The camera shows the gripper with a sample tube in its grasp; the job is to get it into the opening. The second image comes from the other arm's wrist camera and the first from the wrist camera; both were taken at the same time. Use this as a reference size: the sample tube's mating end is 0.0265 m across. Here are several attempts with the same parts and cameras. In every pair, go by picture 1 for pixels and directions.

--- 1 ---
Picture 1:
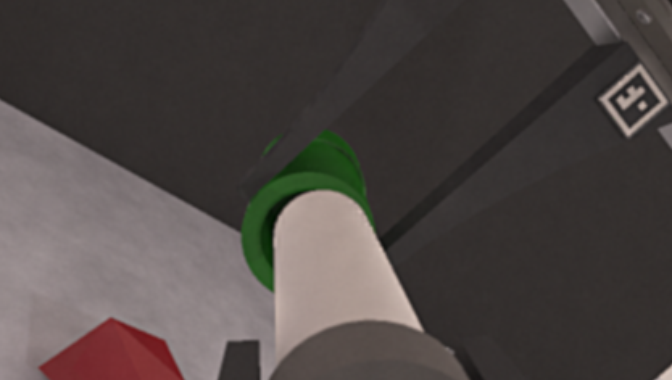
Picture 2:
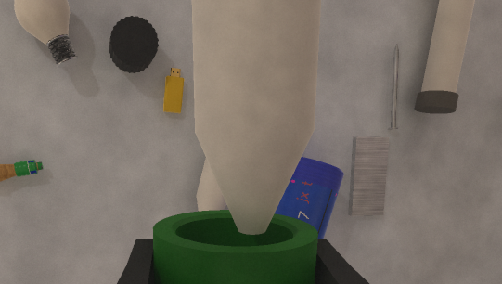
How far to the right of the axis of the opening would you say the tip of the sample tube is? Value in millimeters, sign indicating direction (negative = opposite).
2.7

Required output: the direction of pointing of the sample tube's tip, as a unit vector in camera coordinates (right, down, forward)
[-0.02, -0.35, 0.94]

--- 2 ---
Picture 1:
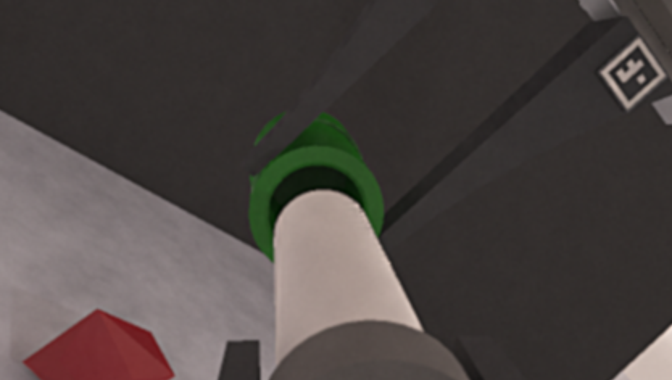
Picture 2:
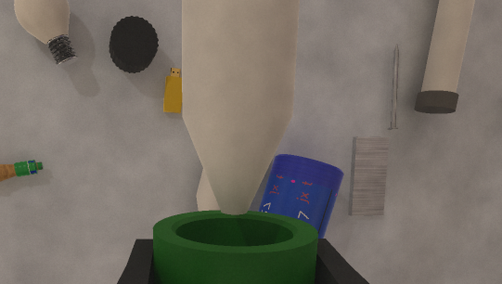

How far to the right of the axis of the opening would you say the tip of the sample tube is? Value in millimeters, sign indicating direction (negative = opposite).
0.0

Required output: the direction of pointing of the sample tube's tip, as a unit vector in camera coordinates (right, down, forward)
[-0.02, -0.35, 0.94]
